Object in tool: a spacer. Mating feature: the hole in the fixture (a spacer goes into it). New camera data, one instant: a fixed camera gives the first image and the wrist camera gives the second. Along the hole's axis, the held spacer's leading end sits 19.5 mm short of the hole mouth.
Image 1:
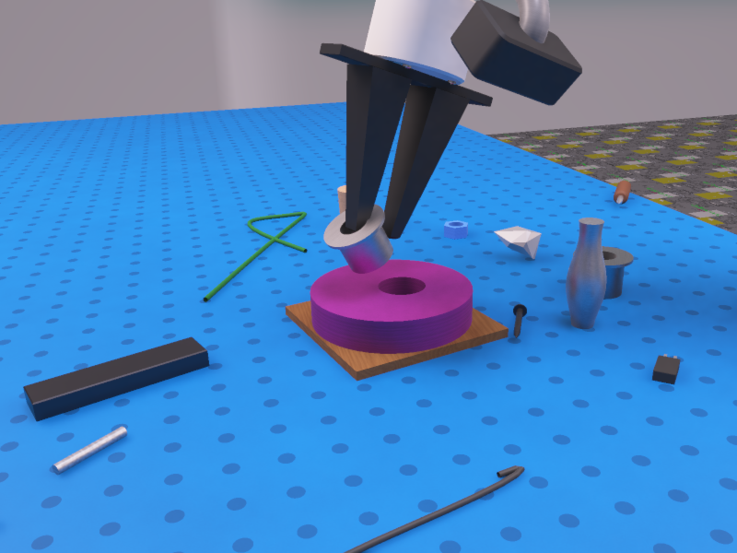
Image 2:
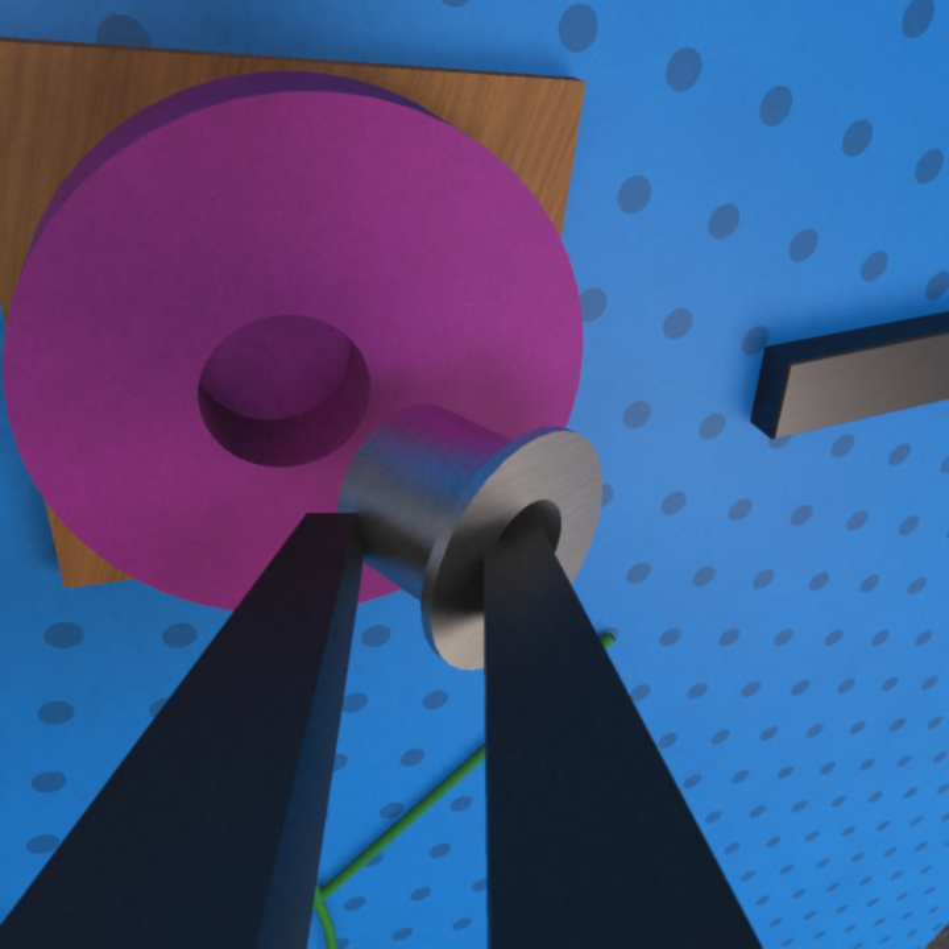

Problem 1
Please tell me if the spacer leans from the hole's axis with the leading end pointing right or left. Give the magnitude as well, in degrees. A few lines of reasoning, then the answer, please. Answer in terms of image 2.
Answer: Leading end at (405, 485)
10 mm back along its center line: (447, 509)
If it were straight, that would be at (421, 520)
The difference has a component of 28.7 px right
At about 6.31 px/mm, that's 28.7 / 6.31 = 4.5 mm
Its rear end leans asin(4.5 / 10) = 27° that way, so its leading end points left
So: Left, 27°

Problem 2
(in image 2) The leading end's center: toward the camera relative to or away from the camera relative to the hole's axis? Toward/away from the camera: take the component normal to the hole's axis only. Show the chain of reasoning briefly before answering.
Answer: Image 2: leading end at (405, 485), hole at (287, 395)
Image 1: leading end at (371, 257), hole at (401, 285)
Let g be the gap along the axis, d the offset away from image 2's camera, and s the offset to the right in image 2
s ≈ 12.7 mm
In image 2 it looks 19.6 mm out along the axis: 0.48 g + 0.88 d - 0.08 s = 19.6
In image 1 it looks 17.6 mm out along the axis: 0.93 g + 0.24 d - 0.29 s = 17.6
Solving: g = 19.6 mm, d = 12.7 mm
So: Away
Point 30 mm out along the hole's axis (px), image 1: (401, 239)
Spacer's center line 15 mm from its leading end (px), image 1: (361, 238)
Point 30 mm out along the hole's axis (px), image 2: (317, 490)
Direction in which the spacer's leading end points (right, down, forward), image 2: [-0.73, -0.38, 0.57]
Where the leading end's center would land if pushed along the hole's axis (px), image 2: (377, 428)
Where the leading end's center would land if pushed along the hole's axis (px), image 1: (372, 286)
